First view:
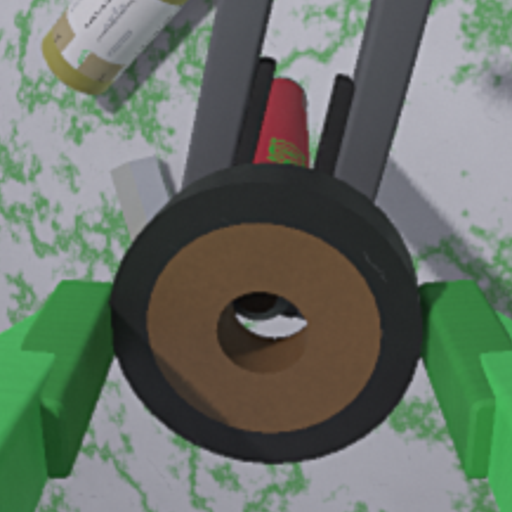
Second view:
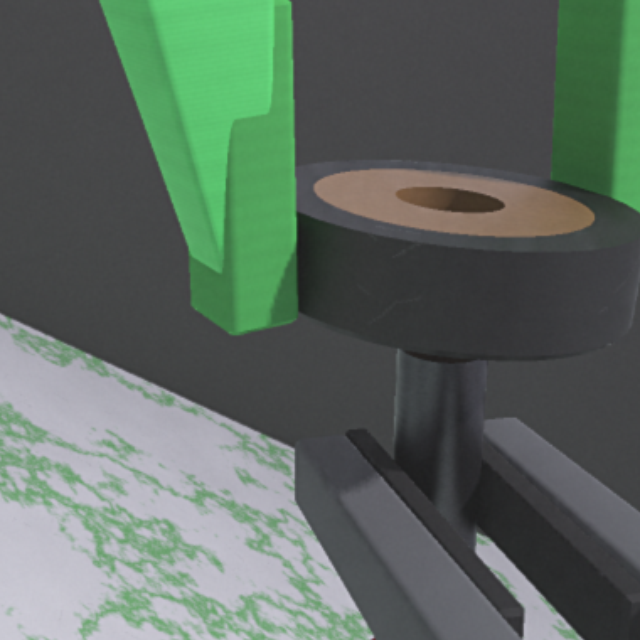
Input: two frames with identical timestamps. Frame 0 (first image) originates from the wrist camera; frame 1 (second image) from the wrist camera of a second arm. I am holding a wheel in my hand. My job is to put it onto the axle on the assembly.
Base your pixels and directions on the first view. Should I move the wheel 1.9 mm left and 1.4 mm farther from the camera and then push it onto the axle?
Not yet. Swing the wheel's rear end 5° right, pivoting on its leading end. Then make that move, and slide it straight on.
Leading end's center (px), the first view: x=273, y=299
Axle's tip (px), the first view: x=257, y=295
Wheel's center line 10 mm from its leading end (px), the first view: x=262, y=333
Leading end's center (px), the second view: x=436, y=297
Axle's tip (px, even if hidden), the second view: x=443, y=329
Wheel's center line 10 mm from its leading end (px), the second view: x=449, y=199
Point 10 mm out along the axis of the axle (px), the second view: x=448, y=235
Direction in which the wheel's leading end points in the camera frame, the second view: [-0.03, 0.96, 0.27]
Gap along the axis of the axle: 4.2 mm
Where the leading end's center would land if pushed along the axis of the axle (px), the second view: x=434, y=337
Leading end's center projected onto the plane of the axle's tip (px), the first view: x=274, y=286

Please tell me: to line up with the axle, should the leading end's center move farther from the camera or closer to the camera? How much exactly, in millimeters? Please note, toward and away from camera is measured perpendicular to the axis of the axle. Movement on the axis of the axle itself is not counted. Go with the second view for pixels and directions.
2.2 mm farther

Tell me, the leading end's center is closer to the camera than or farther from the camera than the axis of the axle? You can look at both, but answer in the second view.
Closer
